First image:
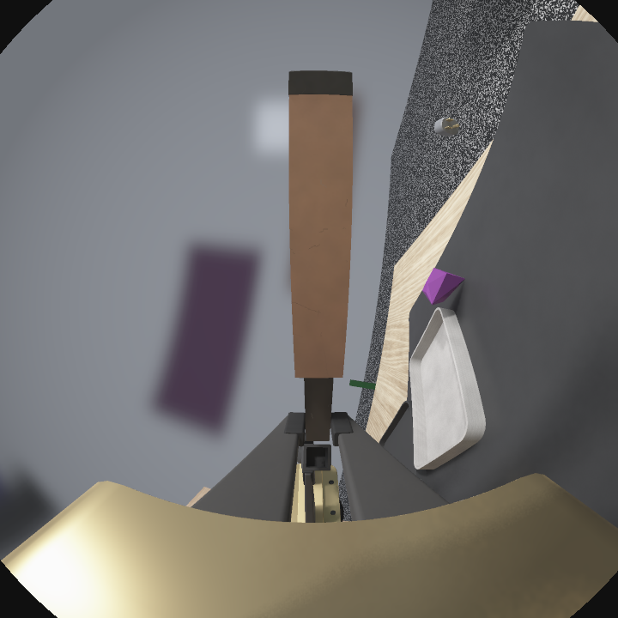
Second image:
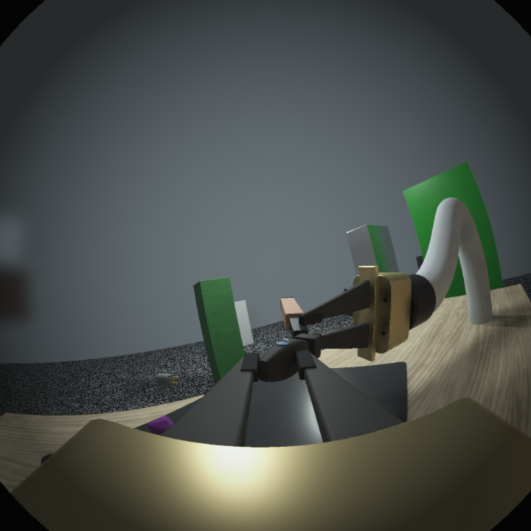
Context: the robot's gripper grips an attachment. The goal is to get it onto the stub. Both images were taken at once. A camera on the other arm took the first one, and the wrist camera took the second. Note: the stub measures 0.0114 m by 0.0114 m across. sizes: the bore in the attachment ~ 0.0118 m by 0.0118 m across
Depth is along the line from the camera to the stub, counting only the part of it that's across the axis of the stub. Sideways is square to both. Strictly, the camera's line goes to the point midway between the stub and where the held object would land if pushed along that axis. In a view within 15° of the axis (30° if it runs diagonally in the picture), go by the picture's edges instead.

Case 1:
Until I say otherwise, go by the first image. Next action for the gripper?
Tilt the attachment's rear end 7° right and 34° closer to the camera, pivoting on its leading end. Move the attachment 4.0 mm farther from the camera. Then guide it straight on.

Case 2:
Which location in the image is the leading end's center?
(317, 457)

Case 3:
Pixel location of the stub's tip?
(317, 432)

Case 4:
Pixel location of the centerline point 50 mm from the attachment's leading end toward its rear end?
(308, 454)

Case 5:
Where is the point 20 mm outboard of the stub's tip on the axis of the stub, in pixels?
(317, 453)

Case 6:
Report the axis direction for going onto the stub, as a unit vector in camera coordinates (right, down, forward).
[0.00, -0.92, -0.40]

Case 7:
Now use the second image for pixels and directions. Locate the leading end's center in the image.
(310, 345)

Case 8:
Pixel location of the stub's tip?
(301, 337)

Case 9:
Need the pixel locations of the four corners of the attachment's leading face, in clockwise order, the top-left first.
(300, 333), (321, 335), (320, 357), (300, 354)

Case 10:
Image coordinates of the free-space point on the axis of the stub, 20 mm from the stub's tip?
(305, 346)

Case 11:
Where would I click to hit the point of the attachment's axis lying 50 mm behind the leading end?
(268, 368)

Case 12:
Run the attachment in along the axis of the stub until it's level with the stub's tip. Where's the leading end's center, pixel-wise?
(306, 336)

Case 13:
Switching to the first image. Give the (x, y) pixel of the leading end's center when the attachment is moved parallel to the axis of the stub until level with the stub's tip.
(317, 438)

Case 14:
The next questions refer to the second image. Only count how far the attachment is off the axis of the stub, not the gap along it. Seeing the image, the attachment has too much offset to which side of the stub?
The right

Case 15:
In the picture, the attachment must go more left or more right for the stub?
More left
